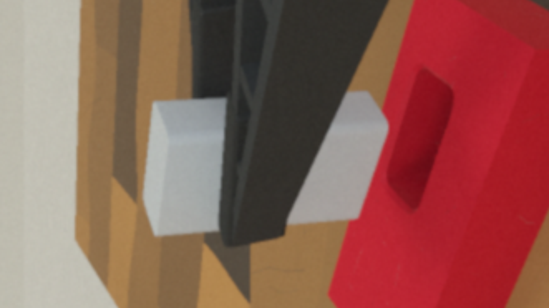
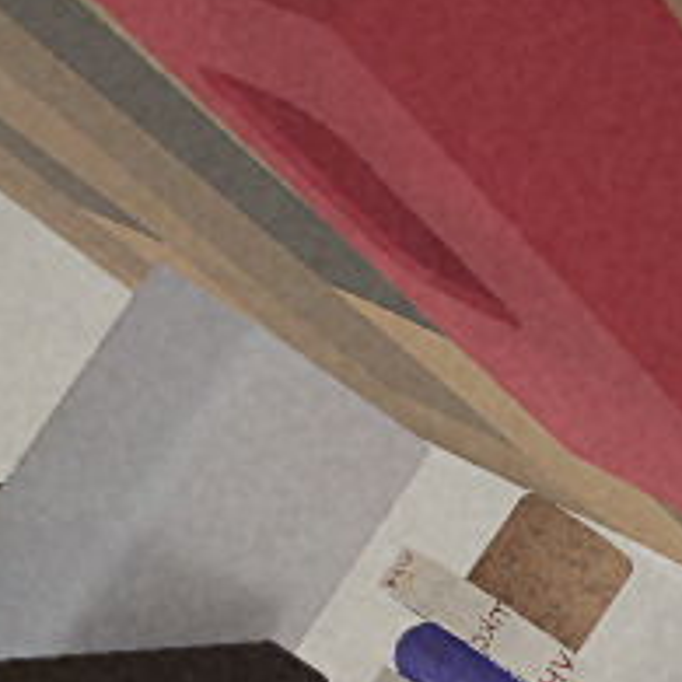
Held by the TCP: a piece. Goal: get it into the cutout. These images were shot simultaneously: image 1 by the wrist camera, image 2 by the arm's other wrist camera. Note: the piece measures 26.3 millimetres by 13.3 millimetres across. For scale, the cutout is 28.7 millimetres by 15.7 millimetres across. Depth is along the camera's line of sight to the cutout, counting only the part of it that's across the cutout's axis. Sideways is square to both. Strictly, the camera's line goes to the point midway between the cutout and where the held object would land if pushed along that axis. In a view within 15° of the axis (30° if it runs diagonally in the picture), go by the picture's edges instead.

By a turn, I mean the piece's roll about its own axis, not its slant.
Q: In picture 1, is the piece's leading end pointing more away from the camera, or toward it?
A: Away

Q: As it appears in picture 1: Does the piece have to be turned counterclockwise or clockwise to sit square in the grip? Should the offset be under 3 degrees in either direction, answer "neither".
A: Clockwise

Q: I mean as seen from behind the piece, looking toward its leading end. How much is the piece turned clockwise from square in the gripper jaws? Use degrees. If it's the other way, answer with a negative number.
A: -14
